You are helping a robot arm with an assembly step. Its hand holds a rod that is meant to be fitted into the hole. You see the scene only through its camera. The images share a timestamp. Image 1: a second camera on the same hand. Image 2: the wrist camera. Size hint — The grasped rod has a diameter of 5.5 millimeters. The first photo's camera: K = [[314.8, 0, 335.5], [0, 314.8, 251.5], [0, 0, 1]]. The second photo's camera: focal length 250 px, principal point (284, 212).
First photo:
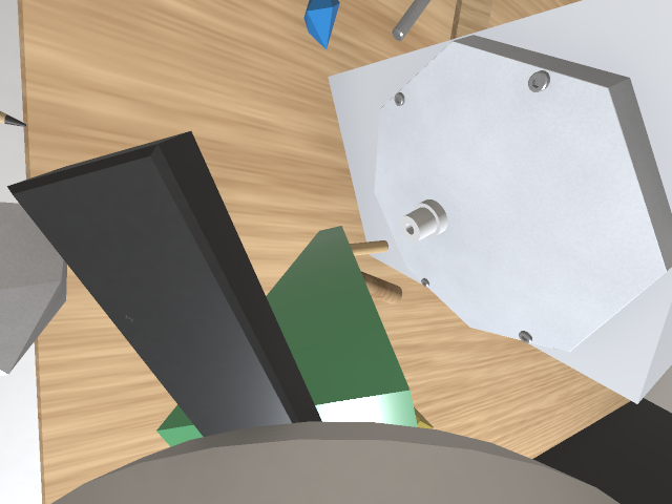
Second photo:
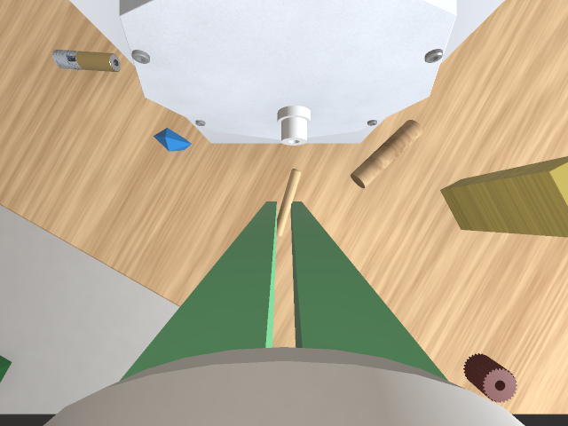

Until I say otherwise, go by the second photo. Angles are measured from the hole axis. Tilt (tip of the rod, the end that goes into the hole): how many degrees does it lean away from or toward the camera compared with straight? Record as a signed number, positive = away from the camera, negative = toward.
-11.0°
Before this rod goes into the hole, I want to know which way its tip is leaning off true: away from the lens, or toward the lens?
Toward the lens
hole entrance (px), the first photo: (409, 229)
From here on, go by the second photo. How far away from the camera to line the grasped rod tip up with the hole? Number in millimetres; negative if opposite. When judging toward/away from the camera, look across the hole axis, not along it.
0.8
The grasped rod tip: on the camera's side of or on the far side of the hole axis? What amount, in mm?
camera's side, 0.8 mm
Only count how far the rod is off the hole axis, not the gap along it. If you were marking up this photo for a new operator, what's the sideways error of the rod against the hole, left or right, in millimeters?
Right, 1.6 mm
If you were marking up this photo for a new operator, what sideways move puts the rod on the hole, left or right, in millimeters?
Left, 1.6 mm
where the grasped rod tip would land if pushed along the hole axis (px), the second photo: (296, 141)
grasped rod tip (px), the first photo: (386, 245)
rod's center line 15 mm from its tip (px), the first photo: (356, 249)
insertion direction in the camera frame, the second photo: [0.00, -1.00, 0.02]
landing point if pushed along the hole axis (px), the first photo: (411, 232)
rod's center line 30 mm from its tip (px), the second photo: (281, 221)
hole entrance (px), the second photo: (294, 141)
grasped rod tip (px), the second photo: (296, 169)
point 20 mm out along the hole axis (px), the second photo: (294, 178)
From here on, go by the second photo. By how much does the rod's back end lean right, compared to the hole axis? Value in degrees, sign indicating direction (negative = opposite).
-17.0
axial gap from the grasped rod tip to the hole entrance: 15.1 mm
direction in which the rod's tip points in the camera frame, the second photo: [0.28, -0.94, -0.18]
